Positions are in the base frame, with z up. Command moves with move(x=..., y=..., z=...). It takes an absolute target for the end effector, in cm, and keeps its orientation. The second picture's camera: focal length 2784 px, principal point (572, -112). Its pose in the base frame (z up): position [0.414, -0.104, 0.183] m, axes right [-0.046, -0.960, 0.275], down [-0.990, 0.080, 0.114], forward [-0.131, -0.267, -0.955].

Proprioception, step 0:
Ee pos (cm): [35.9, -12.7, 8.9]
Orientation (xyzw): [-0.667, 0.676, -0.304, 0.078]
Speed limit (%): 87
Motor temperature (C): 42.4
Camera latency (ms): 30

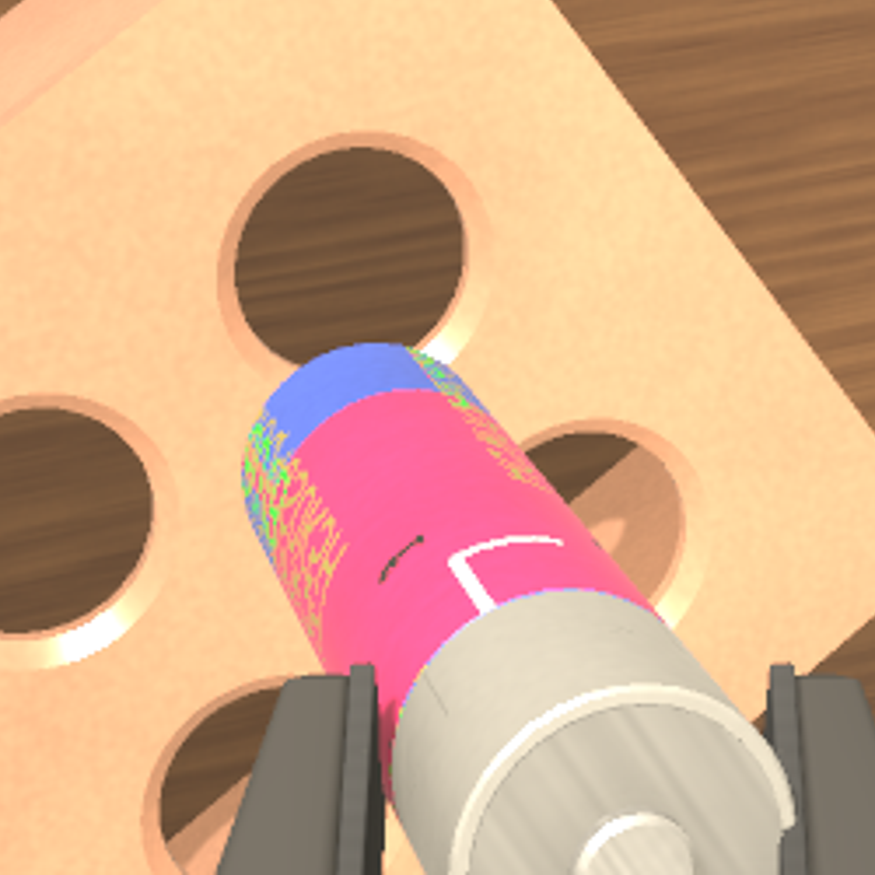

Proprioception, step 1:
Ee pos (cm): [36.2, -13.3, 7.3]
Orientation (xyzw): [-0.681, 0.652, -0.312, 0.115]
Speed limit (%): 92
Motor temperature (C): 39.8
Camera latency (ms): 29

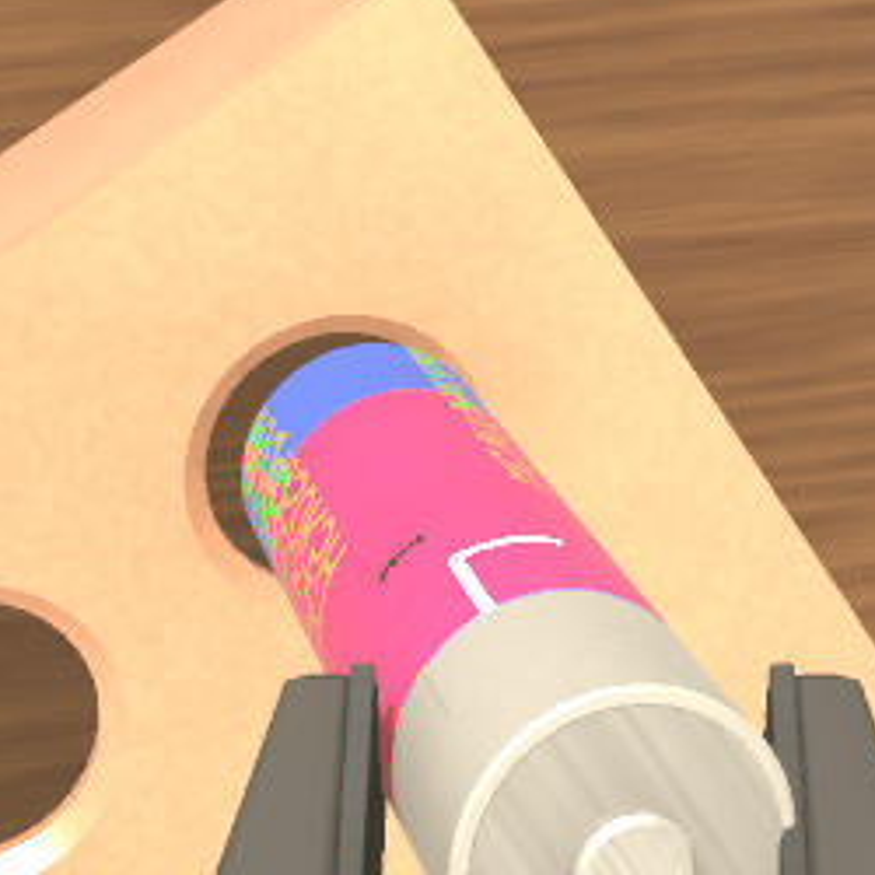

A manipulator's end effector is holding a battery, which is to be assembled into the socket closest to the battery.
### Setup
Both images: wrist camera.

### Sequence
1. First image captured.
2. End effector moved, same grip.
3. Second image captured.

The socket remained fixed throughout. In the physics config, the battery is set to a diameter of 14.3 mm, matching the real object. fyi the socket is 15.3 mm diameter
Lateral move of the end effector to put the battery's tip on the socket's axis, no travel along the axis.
move(x=36.1, y=-13.2, z=7.3)
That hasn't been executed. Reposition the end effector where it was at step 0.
move(x=35.9, y=-12.7, z=8.9)
